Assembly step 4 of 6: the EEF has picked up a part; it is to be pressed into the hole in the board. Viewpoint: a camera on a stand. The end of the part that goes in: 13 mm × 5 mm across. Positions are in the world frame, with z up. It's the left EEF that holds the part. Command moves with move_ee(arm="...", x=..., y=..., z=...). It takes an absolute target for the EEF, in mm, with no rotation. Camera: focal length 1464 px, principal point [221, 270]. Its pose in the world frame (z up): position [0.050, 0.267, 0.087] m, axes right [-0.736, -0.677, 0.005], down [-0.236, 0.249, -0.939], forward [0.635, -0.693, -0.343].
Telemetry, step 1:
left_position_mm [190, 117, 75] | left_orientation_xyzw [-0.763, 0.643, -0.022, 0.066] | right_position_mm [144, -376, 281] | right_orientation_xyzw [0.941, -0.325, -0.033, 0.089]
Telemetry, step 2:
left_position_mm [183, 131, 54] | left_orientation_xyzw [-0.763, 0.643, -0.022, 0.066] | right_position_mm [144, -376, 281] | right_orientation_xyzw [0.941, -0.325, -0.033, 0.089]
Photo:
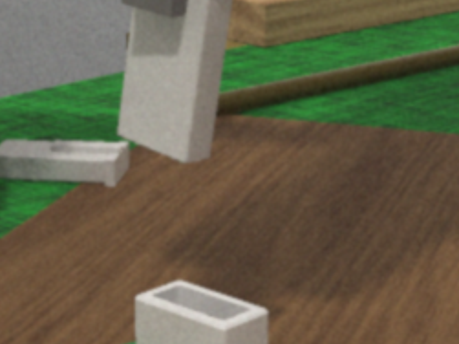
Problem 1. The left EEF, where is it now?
[183, 131, 54]
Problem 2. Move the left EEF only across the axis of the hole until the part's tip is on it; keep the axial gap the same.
move_ee(arm="left", x=177, y=129, z=54)
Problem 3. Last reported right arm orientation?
[0.941, -0.325, -0.033, 0.089]
